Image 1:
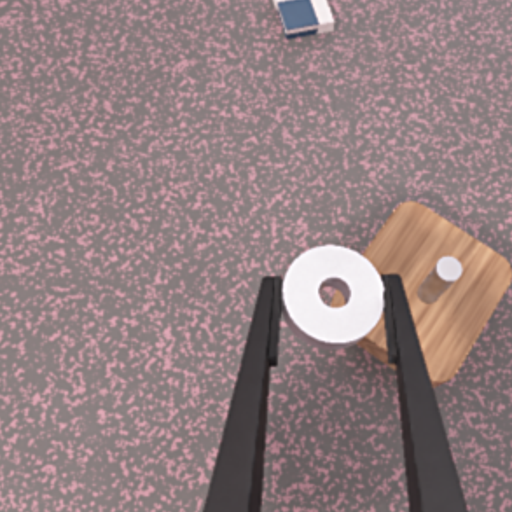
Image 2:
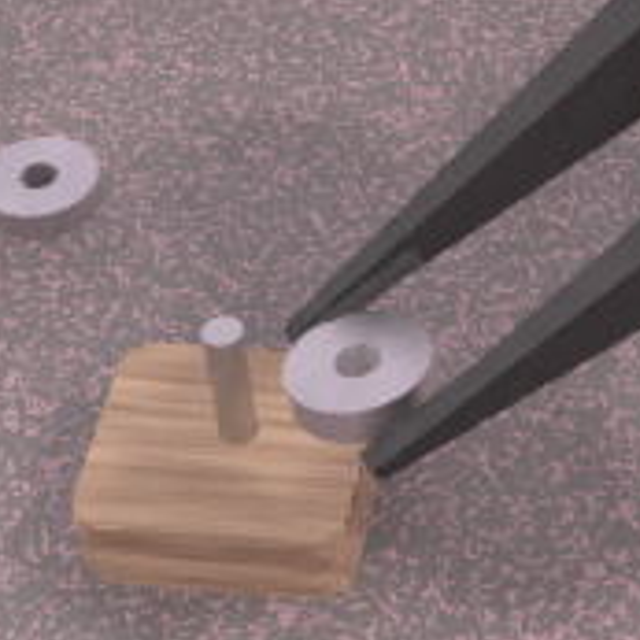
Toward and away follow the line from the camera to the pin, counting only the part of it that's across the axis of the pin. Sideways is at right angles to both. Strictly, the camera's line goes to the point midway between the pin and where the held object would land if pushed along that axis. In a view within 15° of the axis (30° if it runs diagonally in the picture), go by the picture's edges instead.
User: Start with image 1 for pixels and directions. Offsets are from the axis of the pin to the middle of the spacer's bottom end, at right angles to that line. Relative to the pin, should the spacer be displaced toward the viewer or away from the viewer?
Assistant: Away from the viewer
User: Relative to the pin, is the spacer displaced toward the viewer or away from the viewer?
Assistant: Toward the viewer
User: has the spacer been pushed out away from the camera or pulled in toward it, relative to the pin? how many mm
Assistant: pulled in toward the camera, 34.2 mm
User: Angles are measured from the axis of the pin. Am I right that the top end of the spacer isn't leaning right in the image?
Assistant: No
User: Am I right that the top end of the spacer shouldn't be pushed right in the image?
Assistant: Yes
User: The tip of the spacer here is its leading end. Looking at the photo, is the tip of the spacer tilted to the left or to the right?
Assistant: To the left.
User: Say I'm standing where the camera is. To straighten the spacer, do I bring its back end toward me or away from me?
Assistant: Toward
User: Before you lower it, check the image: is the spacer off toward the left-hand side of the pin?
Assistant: Yes
